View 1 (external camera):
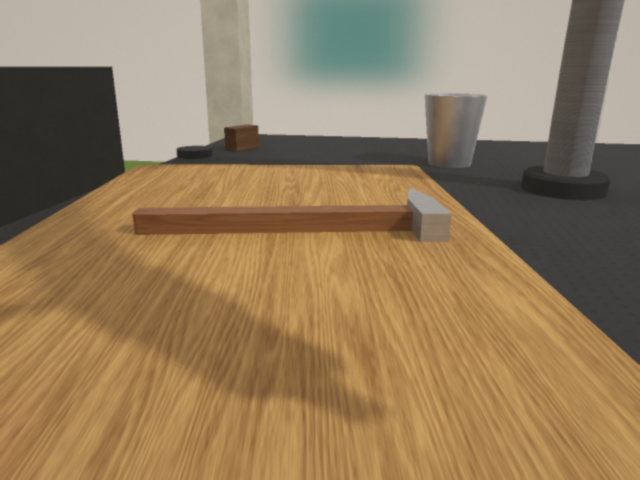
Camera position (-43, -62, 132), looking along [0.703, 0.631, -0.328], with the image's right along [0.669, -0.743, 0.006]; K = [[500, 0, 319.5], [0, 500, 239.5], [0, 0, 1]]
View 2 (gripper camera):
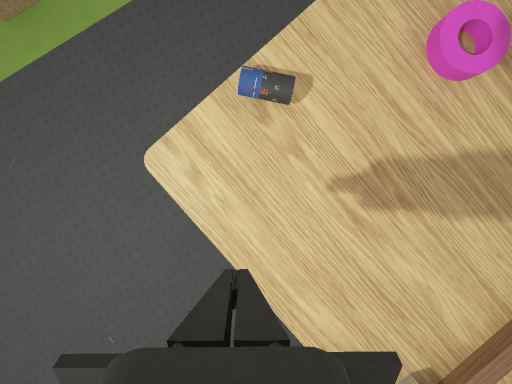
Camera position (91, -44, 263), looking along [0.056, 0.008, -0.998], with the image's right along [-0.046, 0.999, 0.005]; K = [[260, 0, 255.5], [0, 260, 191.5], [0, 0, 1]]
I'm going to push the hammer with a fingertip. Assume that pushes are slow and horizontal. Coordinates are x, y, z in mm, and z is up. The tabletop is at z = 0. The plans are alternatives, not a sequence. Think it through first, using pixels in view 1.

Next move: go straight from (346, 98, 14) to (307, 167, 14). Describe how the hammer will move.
Center of mass: (402, 215)
Path: (490, 218) to (394, 212)
The line of the push goes through the center of mass.
That leaves almost no lever to turn it.
Answer: It slides along with almost no turn.

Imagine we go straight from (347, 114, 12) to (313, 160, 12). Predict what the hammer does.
Center of mass: (402, 215)
Path: (473, 217) to (405, 214)
Looking along the push, its line passes 1 mm right of the center of mass.
That leaves almost no lever to turn it.
Answer: It slides along with almost no turn.

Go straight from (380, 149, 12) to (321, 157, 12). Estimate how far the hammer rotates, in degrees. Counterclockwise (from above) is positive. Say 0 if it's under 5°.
Center of mass: (402, 215)
Path: (454, 202) to (413, 213)
Looking along the push, its line passes 3 mm left of the center of mass.
That leaves almost no lever to turn it.
Answer: 0
